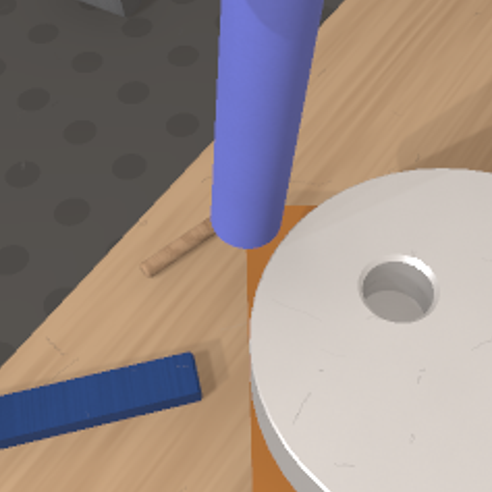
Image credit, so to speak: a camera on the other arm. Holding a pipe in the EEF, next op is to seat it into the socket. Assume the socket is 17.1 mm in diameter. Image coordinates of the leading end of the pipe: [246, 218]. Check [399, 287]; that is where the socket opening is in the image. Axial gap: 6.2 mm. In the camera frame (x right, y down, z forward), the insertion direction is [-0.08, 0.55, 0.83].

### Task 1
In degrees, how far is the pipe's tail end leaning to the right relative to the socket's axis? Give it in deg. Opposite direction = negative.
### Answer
5.0

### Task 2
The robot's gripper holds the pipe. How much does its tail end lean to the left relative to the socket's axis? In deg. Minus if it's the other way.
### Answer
-5.0

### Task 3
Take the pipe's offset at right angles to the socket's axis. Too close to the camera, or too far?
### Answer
Too far.

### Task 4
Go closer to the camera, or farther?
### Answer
Closer.

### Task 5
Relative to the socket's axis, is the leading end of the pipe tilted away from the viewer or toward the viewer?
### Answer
away

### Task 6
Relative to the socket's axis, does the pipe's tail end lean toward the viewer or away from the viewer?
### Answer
toward
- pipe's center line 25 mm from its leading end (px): [253, 155]
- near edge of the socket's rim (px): [397, 318]
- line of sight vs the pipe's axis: 31.7 degrees
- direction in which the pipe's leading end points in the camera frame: [-0.16, 0.44, 0.88]
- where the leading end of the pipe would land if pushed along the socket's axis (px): [246, 234]
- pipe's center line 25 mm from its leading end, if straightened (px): [245, 144]
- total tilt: 8.1 degrees
